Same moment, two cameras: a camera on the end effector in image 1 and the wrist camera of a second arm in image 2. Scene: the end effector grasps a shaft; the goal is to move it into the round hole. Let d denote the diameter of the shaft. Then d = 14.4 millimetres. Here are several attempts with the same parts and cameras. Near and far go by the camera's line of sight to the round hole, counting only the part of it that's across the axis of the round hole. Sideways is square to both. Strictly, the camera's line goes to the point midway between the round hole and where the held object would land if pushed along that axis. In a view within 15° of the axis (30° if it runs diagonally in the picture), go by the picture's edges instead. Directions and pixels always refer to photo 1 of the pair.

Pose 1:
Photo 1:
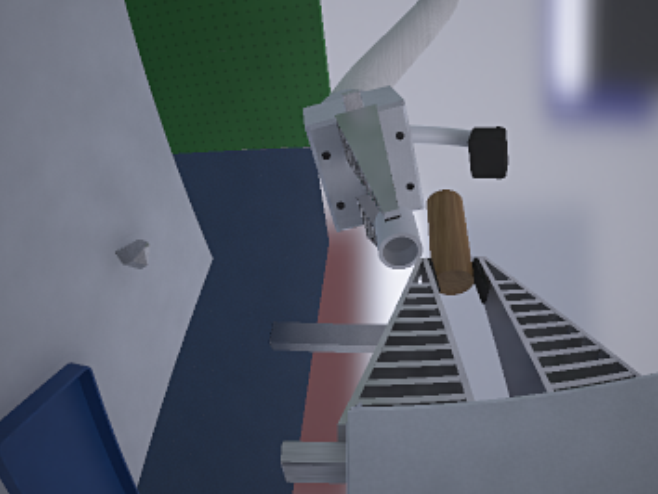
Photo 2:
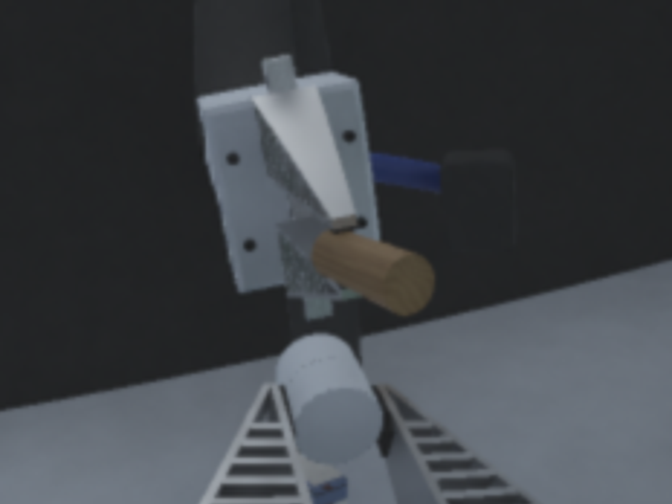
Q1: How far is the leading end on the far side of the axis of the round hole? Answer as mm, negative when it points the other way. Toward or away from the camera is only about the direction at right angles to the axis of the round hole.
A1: -19
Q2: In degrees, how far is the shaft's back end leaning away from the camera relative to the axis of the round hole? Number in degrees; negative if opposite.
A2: 12.2
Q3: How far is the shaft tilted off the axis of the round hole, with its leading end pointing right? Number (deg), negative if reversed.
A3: 9.4
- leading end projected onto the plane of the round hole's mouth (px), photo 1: (443, 200)
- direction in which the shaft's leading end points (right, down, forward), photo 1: [0.07, -0.70, 0.71]

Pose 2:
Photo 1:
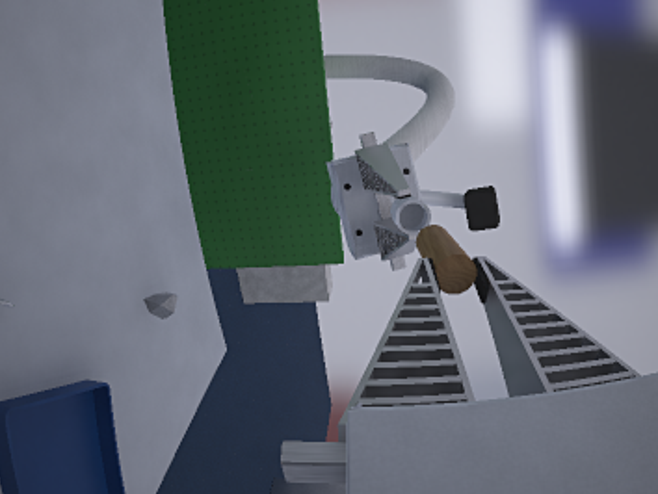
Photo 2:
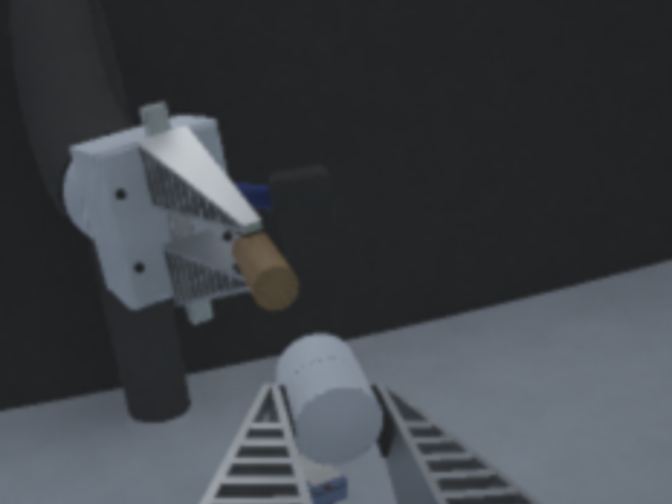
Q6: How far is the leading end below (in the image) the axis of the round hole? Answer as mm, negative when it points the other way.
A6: 2
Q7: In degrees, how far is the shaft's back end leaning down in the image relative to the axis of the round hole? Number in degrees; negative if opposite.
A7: 4.3
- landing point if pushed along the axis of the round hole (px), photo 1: (412, 220)
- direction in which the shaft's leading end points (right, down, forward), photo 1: [-0.02, -0.21, 0.98]

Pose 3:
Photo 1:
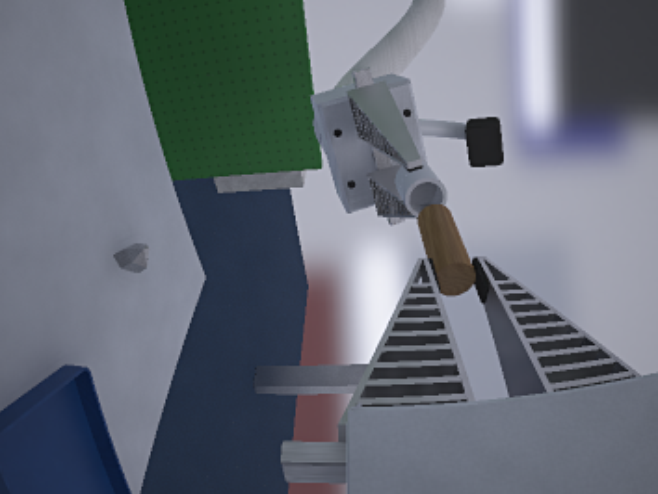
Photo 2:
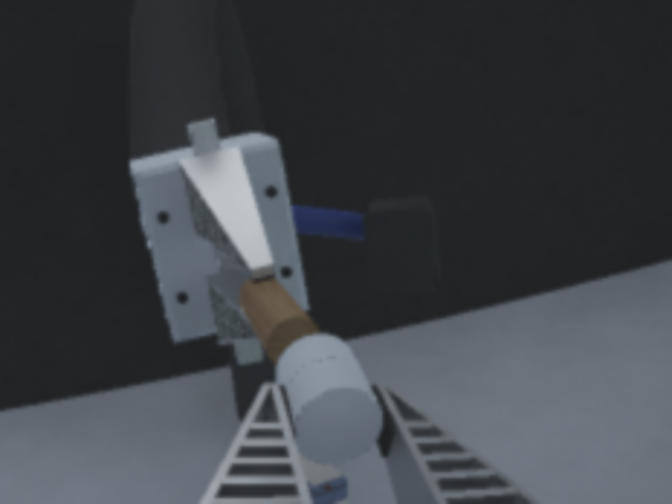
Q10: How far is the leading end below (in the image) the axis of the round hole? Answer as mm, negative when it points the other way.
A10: 3
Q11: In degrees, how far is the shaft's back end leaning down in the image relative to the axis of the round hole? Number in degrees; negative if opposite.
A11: 5.9
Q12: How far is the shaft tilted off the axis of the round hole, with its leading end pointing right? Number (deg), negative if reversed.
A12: 3.8
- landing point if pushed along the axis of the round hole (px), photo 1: (425, 203)
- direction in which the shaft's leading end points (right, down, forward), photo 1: [-0.01, -0.50, 0.87]

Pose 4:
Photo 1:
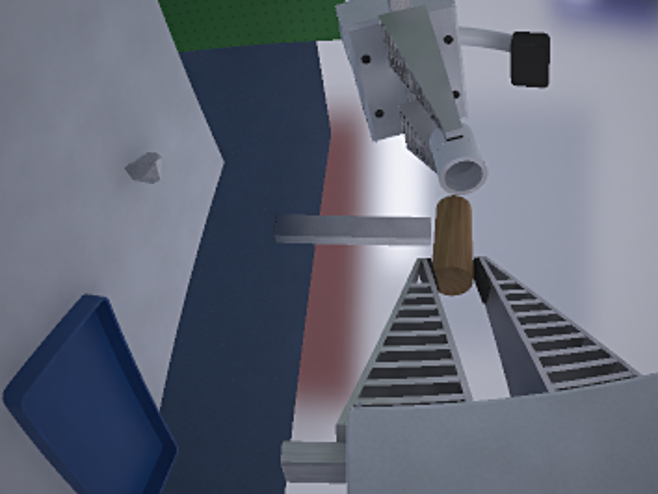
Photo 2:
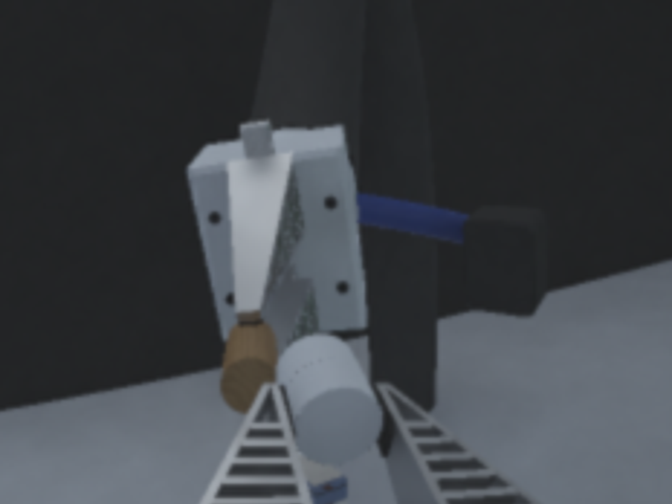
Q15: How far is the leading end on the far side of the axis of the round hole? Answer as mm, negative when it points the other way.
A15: 14
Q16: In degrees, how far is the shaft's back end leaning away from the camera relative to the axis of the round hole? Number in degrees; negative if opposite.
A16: -9.2
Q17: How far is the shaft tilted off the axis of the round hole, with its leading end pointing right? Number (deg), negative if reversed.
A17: 9.2
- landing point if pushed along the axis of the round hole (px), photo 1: (453, 206)
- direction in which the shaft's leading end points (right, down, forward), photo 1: [0.19, -0.62, 0.76]
